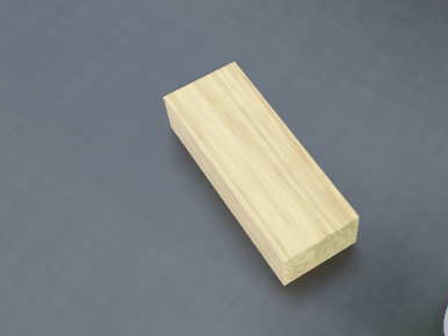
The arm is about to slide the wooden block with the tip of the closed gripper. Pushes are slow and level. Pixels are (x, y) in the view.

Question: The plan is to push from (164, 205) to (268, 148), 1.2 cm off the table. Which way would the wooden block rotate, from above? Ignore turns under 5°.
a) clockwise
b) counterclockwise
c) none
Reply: a
